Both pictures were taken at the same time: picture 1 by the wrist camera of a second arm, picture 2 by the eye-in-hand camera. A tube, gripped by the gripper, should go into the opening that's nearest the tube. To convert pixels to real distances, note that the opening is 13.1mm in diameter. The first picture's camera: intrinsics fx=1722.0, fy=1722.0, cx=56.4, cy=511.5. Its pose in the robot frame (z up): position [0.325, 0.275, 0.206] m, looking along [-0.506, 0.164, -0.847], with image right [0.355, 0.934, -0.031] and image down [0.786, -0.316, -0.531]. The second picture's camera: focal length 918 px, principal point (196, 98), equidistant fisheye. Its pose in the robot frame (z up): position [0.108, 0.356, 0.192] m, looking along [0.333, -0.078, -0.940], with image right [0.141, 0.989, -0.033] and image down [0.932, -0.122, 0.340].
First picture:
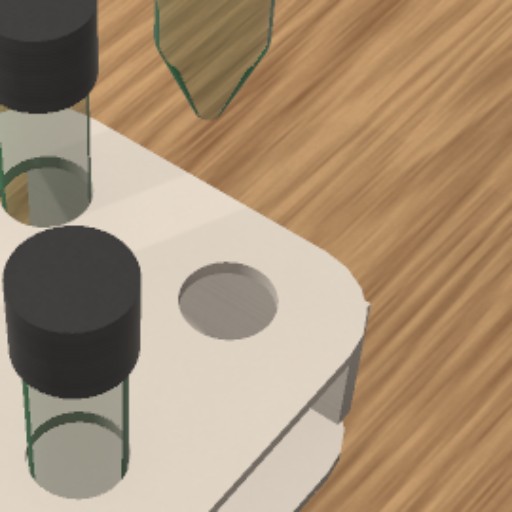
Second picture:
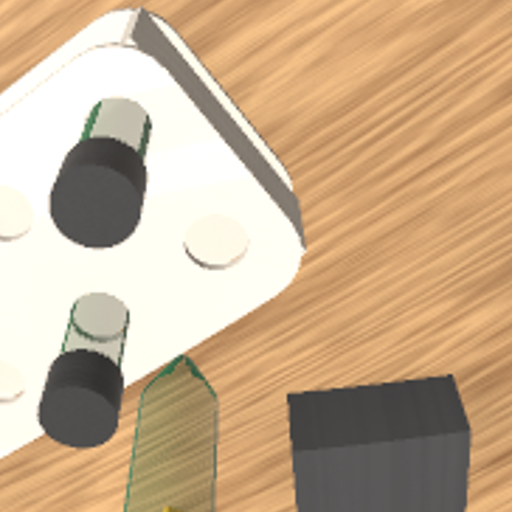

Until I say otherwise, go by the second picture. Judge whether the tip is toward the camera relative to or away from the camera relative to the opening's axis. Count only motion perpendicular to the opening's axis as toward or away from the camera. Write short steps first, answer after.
The second picture: tip at (183, 361), opening at (216, 242)
The first picture: tip at (208, 110), opening at (228, 300)
Let g be the gap along the axis, d the offset away from the second picture's camera, and s the offset to the right in the second picture
s ≈ -4.9 mm
In the second picture it looks 20.3 mm out along the axis: 0.48 g + 0.88 d + 0.02 s = 20.3
In the first picture it looks 20.8 mm out along the axis: 0.63 g - 0.74 d + 0.23 s = 20.8
Solving: g = 37.8 mm, d = 2.6 mm
=> Away
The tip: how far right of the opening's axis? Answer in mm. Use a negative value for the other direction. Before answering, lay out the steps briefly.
Tip at (183, 361), opening at (216, 242)
Gap along the axis ≈ 37.6 mm
Pushed straight in, it lands at (191, 252)
Its miss has a component of 24.2 px left
Scale that way ≈ 4.94 px/mm
Offset = 24.2 / 4.94 = 4.9 mm
=> -4.9
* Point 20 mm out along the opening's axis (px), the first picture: (237, 195)
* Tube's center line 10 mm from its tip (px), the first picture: (212, 42)
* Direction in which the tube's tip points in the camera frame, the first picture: [0.04, 0.52, 0.86]
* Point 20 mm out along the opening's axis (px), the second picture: (214, 295)
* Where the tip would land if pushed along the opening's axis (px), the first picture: (195, 321)
